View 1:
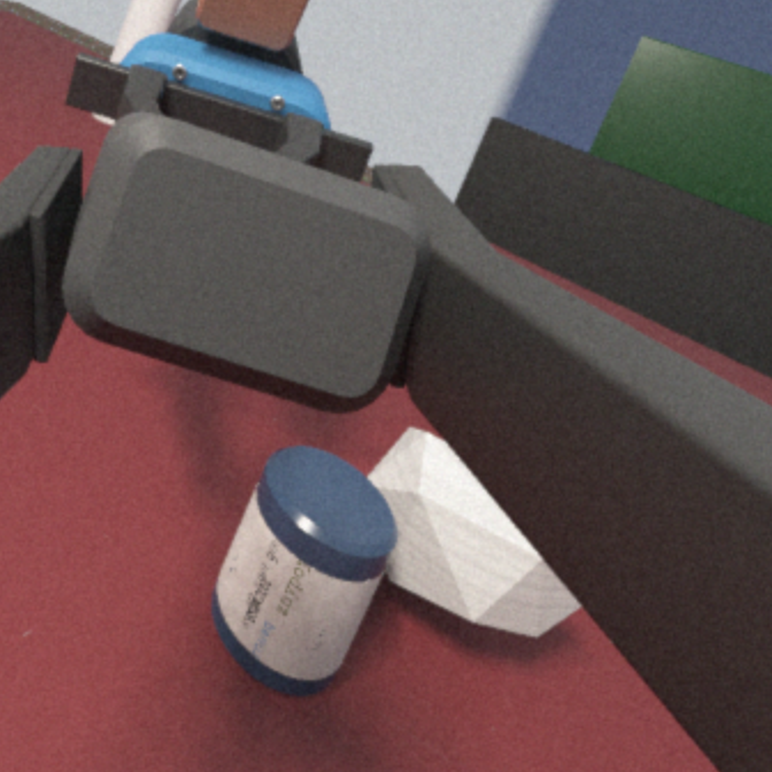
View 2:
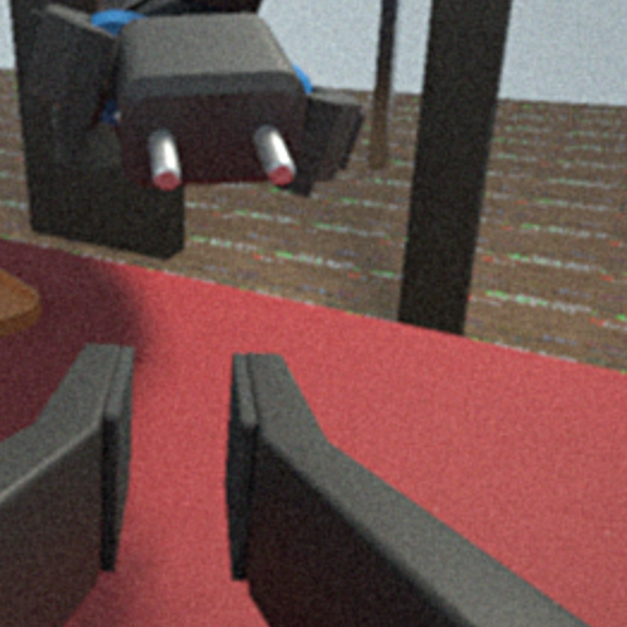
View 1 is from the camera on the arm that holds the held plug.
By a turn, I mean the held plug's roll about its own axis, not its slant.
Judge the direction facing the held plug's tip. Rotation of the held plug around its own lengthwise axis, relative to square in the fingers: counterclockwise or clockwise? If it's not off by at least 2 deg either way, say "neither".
counterclockwise
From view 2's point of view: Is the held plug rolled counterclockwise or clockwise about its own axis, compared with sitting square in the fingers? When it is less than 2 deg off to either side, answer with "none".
counterclockwise
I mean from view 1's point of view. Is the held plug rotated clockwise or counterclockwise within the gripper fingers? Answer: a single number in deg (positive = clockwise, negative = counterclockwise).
16
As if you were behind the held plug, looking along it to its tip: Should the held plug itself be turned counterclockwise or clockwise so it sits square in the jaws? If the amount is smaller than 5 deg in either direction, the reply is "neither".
counterclockwise
